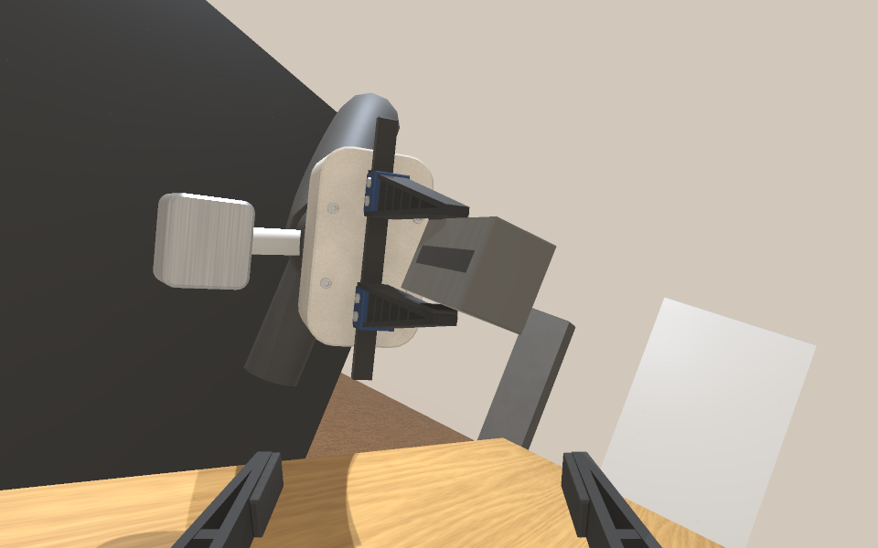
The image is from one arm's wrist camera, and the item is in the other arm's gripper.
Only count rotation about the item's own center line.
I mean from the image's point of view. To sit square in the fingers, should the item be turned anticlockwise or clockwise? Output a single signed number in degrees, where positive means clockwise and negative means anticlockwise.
-17
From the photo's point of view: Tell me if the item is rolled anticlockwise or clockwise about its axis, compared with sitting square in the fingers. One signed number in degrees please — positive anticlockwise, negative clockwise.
-17
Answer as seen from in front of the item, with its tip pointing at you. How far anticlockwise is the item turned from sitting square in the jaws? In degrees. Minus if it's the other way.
-17
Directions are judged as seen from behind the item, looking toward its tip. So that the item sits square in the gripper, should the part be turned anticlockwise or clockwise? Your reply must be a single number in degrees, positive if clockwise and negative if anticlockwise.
17
